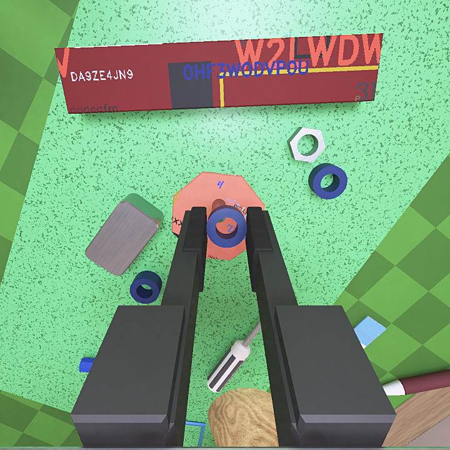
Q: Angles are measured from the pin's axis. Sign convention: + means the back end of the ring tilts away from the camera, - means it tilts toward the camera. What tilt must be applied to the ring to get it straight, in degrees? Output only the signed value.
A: +8
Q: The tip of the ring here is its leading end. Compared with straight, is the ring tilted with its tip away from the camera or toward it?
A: It's tilted with its tip away from the camera.
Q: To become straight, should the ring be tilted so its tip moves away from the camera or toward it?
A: It should be tilted so its tip moves toward the camera.
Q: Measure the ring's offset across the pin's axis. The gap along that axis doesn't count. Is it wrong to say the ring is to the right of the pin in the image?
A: No
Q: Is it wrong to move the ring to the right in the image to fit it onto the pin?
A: Yes
